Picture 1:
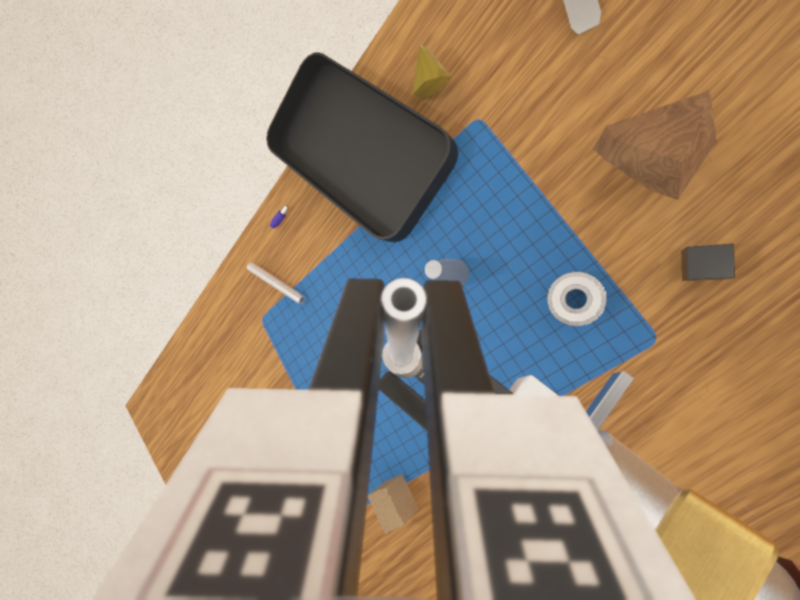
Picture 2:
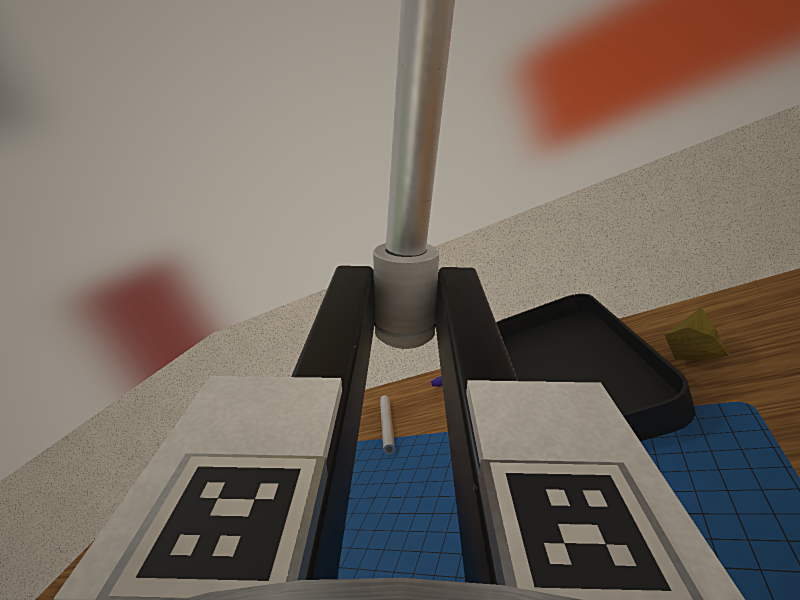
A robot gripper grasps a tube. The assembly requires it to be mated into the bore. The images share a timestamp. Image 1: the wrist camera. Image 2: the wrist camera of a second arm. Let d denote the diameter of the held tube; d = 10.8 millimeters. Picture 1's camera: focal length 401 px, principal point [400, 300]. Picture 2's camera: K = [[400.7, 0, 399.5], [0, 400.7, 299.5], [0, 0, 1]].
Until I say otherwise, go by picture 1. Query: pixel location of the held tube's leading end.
[401, 354]
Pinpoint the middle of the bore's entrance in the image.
[401, 354]
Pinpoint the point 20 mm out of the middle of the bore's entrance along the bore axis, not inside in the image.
[396, 347]
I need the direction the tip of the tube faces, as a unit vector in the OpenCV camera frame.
[0.00, 0.28, 0.96]
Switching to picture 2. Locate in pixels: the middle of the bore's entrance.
[406, 250]
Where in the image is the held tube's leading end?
[405, 247]
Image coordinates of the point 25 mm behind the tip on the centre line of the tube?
[414, 148]
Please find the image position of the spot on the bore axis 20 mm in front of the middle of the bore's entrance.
[407, 172]
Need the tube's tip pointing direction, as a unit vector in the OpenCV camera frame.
[-0.08, 0.87, 0.49]
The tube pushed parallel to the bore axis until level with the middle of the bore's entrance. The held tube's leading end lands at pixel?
[405, 250]
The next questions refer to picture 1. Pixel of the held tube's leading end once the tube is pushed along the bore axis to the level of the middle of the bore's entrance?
[401, 354]
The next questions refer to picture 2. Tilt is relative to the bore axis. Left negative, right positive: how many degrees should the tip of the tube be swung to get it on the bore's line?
4°
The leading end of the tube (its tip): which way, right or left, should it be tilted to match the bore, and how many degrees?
Right, 4°
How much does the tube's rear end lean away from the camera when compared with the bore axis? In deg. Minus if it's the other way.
-4
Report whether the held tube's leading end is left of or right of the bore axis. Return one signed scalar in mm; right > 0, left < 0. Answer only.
-0.1
